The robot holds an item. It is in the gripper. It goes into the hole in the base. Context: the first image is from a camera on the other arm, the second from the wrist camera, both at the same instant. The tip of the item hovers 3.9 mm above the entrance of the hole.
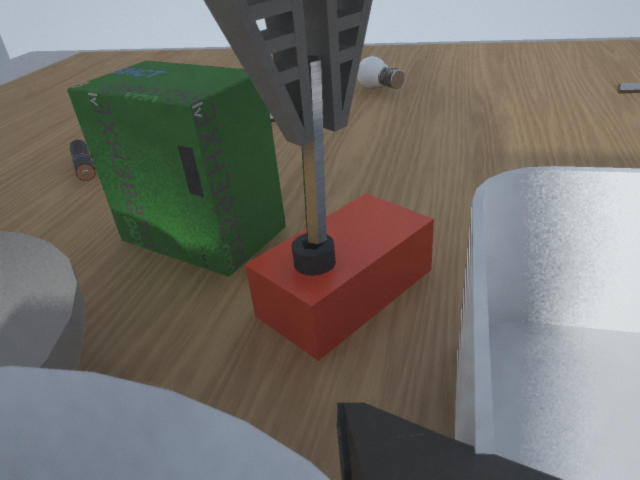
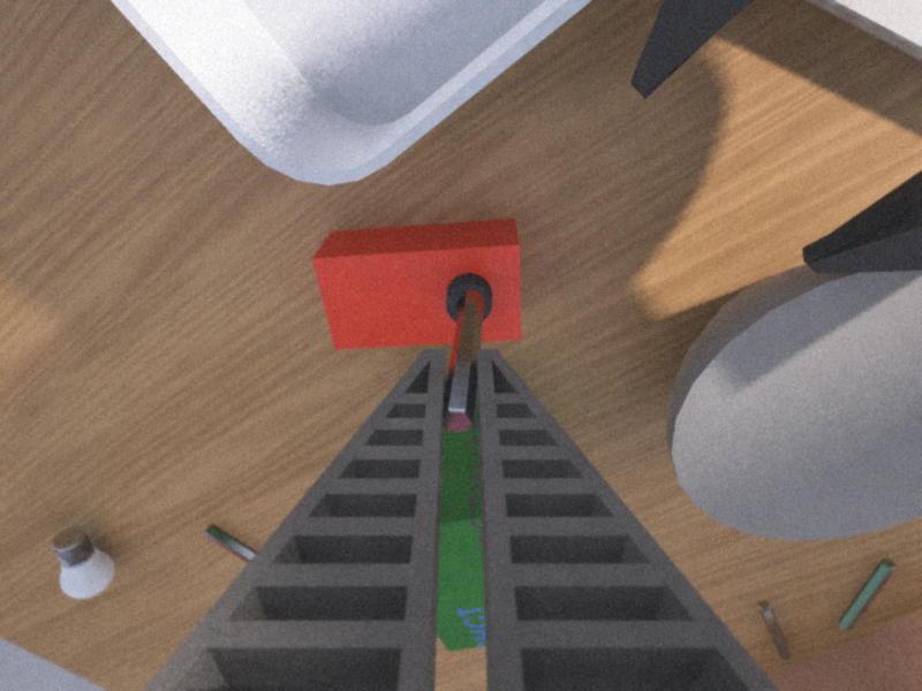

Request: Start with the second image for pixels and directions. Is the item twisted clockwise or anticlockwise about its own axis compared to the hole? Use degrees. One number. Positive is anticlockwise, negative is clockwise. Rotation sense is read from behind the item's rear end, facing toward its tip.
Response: -5

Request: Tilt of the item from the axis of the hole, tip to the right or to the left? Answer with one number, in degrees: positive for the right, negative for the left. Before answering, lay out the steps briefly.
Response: Tip at x=472, y=299
50 mm back along its center line: x=458, y=408
If it were straight, that would be at x=468, y=414
The difference has a component of 9.9 px to the left
At about 4.98 px/mm, that's 9.9 / 4.98 = 2.0 mm
Its rear end leans asin(2.0 / 50) = 2° that way, so its tip points to the right
So: 2

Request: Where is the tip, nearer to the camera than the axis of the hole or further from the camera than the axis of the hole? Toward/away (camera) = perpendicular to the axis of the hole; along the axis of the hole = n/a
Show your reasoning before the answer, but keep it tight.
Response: The second image: tip at x=472, y=299, hole at x=468, y=305
The first image: tip at x=316, y=239, hole at x=312, y=242
Let g be the gap along the axis, d the offset away from the second image's camera, and s the offset to the right in the second image
s ≈ 1.1 mm
In the second image it looks -1.8 mm out along the axis: 0.47 g + 0.88 d - 0.01 s = -1.8
In the first image it looks 1.0 mm out along the axis: 0.83 g + 0.46 d - 0.31 s = 1.0
Solving: g = 3.9 mm, d = -4.1 mm
So: Nearer

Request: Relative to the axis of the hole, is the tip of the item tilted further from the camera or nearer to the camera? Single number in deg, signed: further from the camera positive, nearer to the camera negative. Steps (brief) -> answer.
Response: If it were straight, the item would be seen about 27° from end-on
It's seen about 26° from end-on
Its rear end leans 27 - 26 = 1° nearer to the camera, so its tip points further from the camera
So: 1
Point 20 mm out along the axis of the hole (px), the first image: x=306, y=187
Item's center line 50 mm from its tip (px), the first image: x=309, y=74
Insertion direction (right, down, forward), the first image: [0.08, 0.83, 0.55]
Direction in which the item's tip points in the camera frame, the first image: [0.03, 0.83, 0.55]
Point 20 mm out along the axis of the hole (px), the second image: x=466, y=342
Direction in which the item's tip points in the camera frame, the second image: [0.08, -0.51, 0.86]
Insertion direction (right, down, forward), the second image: [0.04, -0.54, 0.84]
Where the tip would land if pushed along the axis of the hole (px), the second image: x=473, y=293
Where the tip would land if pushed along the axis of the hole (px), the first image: x=317, y=249
